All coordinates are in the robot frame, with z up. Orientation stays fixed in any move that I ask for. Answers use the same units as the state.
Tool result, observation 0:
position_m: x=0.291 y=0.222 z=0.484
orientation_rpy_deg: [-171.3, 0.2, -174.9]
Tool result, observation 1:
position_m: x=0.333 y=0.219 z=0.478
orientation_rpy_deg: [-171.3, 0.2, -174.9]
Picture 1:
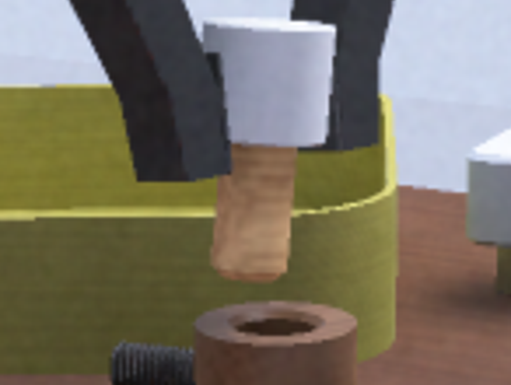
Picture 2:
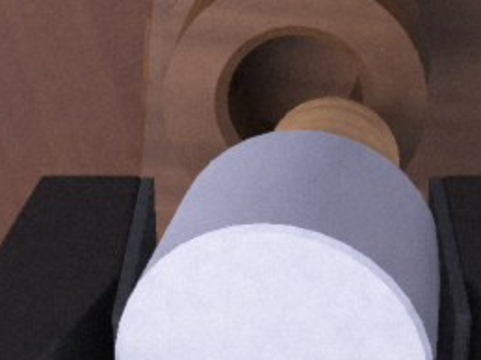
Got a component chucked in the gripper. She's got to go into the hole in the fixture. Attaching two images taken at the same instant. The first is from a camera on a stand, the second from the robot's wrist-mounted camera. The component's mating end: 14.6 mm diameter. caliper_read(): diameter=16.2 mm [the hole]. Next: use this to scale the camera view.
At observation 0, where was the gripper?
x=0.291 y=0.222 z=0.484
